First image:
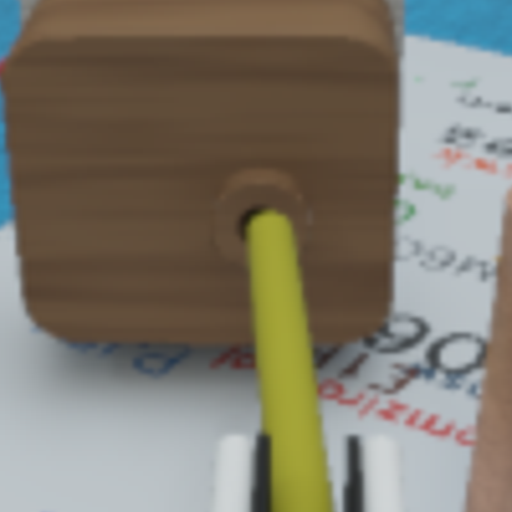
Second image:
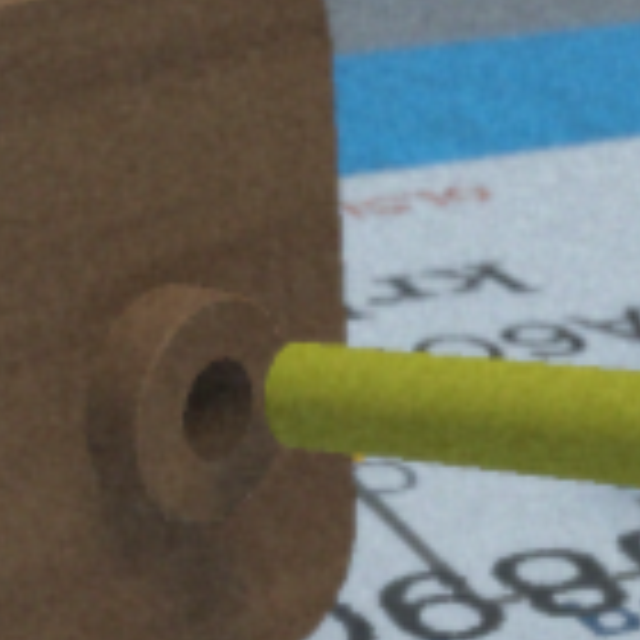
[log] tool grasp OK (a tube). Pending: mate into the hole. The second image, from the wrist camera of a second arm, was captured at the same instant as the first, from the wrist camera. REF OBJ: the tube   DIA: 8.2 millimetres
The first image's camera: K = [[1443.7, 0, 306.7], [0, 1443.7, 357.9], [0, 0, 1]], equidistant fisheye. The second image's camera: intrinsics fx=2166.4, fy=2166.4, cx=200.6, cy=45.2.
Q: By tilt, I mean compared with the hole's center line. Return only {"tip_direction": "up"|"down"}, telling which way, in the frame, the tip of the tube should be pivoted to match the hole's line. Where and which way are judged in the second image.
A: {"tip_direction": "up"}
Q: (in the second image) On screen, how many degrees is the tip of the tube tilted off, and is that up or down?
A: 6°, down
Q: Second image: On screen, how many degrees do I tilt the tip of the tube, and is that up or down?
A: 6°, up
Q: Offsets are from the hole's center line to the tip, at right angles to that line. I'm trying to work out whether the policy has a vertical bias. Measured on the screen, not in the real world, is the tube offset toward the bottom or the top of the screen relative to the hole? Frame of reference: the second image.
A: Top
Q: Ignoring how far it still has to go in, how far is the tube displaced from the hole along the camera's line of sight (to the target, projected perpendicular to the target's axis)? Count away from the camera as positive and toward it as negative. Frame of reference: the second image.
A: +1 mm
